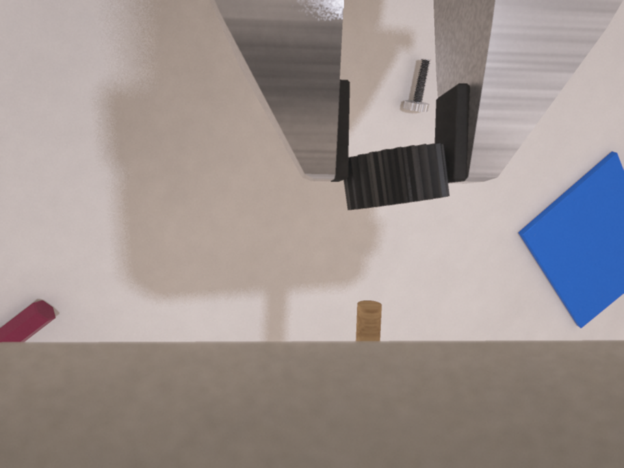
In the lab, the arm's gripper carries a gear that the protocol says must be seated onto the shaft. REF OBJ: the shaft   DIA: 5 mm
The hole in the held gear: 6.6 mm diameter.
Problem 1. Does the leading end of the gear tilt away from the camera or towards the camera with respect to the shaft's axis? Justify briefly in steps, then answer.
If it were straight, the gear would be seen about 85° from end-on
It's seen about 89° from end-on
Its rear end leans 89 - 85 = 4° away from the camera, so its leading end points towards the camera
=> towards

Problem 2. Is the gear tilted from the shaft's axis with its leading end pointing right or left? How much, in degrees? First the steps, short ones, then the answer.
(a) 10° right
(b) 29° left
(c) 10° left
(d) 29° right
Leading end at (397, 203)
10 mm back along its center line: (390, 152)
If it were straight, that would be at (400, 151)
The difference has a component of 9.2 px left
At about 5.22 px/mm, that's 9.2 / 5.22 = 1.8 mm
Its rear end leans asin(1.8 / 10) = 10° that way, so its leading end points right
=> a
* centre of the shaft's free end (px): (369, 304)
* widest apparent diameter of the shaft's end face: 25 px
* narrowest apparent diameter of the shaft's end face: 8 px
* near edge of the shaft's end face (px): (369, 308)
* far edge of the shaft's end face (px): (370, 300)
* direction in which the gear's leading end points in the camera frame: [0.14, 0.99, 0.06]
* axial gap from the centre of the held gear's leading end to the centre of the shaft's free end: 20.7 mm
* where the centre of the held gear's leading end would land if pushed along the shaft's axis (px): (392, 303)
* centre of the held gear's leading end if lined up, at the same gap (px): (374, 203)
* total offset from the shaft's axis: 4.8 mm
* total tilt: 11°
